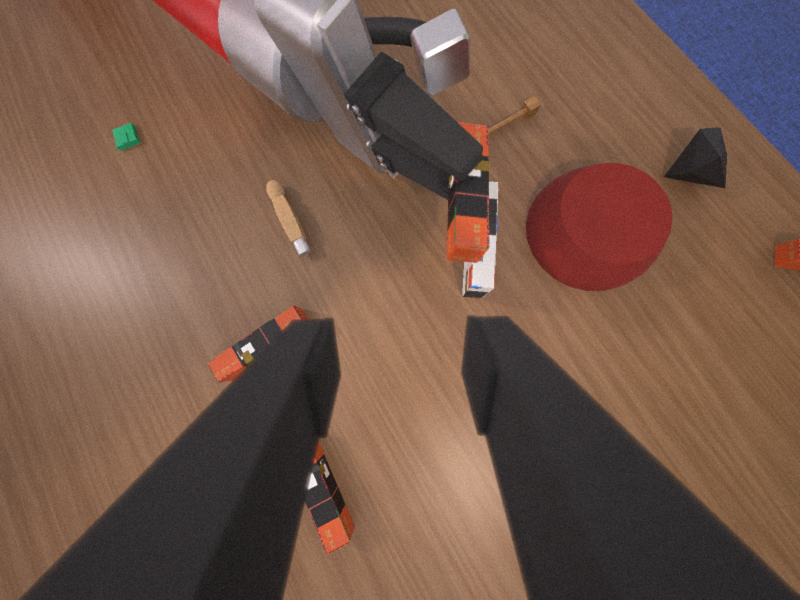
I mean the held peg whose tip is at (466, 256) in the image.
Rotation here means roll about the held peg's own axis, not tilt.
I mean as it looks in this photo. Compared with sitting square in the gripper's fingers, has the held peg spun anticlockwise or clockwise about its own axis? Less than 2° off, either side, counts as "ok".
clockwise
